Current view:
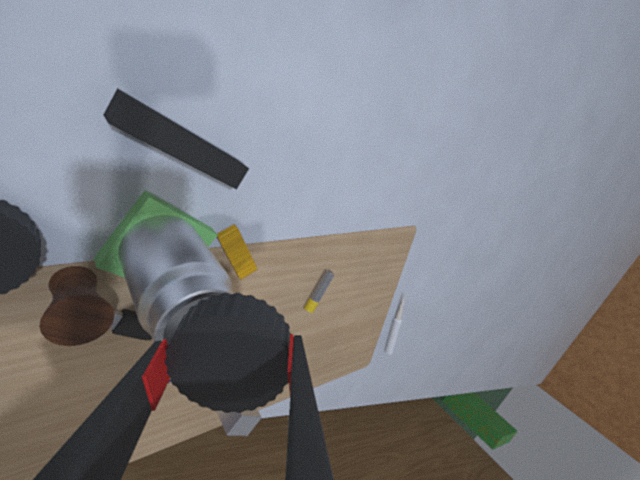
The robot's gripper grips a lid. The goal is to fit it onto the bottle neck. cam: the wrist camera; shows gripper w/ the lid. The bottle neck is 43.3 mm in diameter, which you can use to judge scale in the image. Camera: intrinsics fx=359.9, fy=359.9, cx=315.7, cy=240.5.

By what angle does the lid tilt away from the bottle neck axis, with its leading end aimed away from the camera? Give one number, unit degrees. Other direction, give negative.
18
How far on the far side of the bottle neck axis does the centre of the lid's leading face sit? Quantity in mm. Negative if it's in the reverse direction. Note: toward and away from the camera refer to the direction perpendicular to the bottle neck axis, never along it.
-3.4
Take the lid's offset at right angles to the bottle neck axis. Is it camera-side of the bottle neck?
Yes.
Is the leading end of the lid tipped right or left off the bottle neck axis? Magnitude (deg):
right, 28°
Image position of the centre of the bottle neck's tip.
[201, 327]
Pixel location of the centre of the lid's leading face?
[235, 341]
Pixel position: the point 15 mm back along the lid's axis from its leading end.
[229, 365]
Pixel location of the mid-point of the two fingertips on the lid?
[231, 352]
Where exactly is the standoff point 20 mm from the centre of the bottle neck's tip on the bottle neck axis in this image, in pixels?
[216, 356]
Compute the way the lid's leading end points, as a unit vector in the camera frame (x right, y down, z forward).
[-0.02, -0.40, 0.92]
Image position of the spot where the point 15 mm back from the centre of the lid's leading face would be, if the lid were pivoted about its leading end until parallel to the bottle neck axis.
[249, 364]
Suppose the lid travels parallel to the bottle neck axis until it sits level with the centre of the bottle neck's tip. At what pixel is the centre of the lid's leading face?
[218, 312]
